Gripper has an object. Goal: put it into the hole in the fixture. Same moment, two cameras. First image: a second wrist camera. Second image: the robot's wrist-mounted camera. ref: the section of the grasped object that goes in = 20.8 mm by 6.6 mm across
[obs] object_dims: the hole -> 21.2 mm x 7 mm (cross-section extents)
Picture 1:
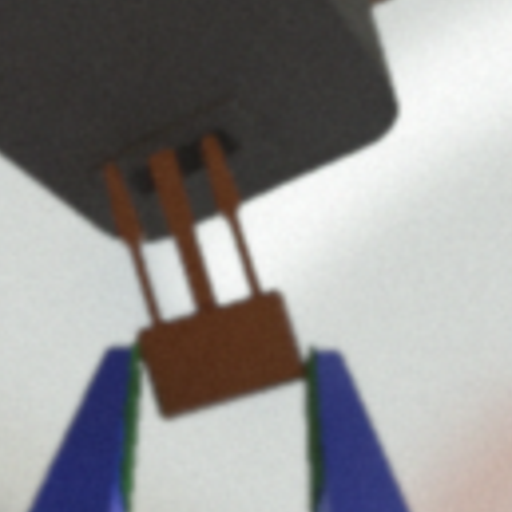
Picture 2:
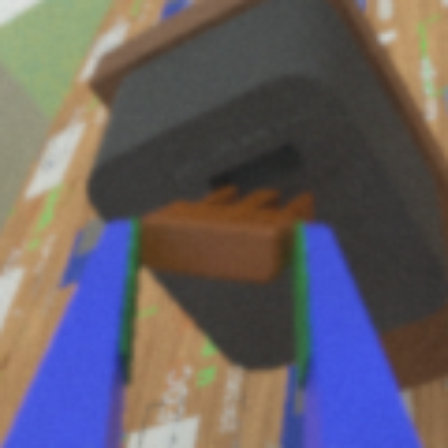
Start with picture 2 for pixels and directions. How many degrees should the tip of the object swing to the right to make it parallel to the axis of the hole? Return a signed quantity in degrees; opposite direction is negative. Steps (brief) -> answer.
Tip at (270, 205)
30 mm back along its center line: (227, 234)
If it were straight, that would be at (262, 307)
The difference has a component of 40.4 px to the left
At about 5.53 px/mm, that's 40.4 / 5.53 = 7.3 mm
Its rear end leans asin(7.3 / 30) = 14° that way, so its tip points to the right
So: -14
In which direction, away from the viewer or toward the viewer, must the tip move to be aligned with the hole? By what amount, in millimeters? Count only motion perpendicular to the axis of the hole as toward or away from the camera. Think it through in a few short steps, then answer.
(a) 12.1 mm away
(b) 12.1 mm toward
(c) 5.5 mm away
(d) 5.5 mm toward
Picture 2: tip at (270, 205), hole at (255, 173)
Picture 1: tip at (160, 156), hole at (181, 163)
Let g be the gap along the axis, d the offset away from picture 2's camera, and s the offset to the right in picture 2
s ≈ 3.6 mm
In picture 2 it looks 6.4 mm out along the axis: 0.6 g + 0.8 d - 0.01 s = 6.4
In picture 1 it looks -1.4 mm out along the axis: 0.73 g - 0.68 d - 0.03 s = -1.4
Solving: g = 3.4 mm, d = 5.5 mm
So: d
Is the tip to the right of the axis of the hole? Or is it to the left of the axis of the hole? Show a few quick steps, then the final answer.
Tip at (270, 205), hole at (255, 173)
Gap along the axis ≈ 3.4 mm
Pushed straight in, it lands at (271, 195)
Its miss has a component of 17.2 px to the right
Scale that way ≈ 4.74 px/mm
Offset = 17.2 / 4.74 = 3.6 mm
So: right
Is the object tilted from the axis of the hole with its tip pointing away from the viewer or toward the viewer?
away
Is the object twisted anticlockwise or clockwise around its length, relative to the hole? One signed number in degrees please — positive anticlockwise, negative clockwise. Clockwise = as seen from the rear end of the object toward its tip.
-28
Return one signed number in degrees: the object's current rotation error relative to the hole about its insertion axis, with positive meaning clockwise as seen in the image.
28
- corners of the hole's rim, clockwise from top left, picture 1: (120, 177), (221, 125), (244, 148), (144, 198)
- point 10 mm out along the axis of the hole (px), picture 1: (184, 206)
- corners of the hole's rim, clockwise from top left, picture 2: (204, 180), (291, 141), (308, 165), (222, 203)
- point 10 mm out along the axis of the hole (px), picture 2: (252, 202)
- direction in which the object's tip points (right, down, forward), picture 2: [0.34, -0.23, 0.91]
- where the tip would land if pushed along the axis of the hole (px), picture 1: (159, 141)
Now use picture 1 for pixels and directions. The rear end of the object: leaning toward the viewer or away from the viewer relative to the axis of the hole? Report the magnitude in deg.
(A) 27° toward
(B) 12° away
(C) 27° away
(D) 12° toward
C
